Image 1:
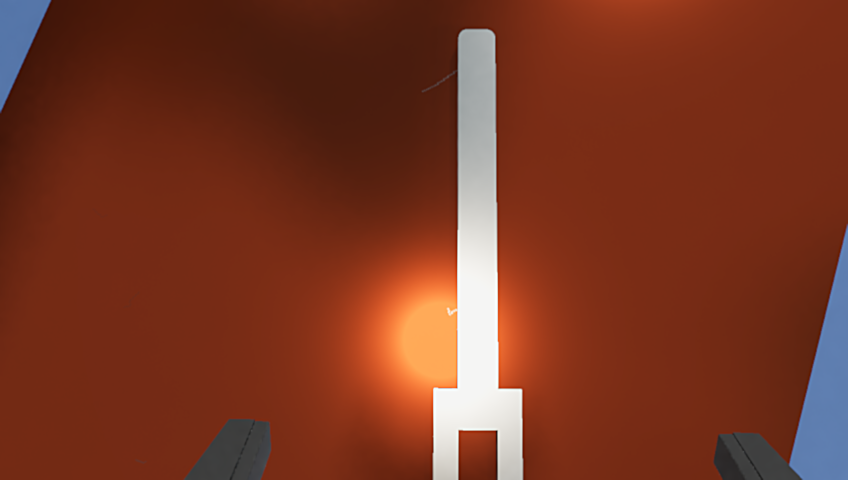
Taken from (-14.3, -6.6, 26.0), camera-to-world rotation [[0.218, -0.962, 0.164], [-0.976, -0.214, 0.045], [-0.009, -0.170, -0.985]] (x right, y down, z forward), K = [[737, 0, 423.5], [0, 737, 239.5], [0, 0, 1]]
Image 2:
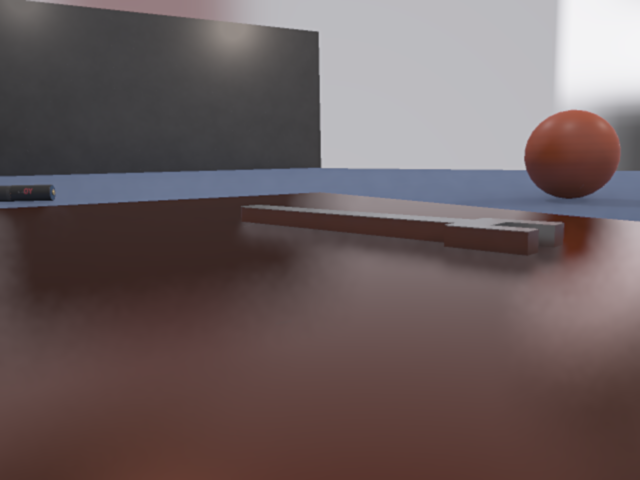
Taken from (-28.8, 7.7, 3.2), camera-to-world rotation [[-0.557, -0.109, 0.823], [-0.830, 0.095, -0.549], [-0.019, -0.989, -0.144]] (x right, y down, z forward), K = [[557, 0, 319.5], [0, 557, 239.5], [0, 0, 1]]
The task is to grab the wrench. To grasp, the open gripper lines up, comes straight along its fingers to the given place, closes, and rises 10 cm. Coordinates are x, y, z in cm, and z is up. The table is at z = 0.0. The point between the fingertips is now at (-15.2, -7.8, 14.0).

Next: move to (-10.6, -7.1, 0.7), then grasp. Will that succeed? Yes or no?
Yes

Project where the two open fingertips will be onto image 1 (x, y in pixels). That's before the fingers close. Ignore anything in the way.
(367, 262) and (570, 267)
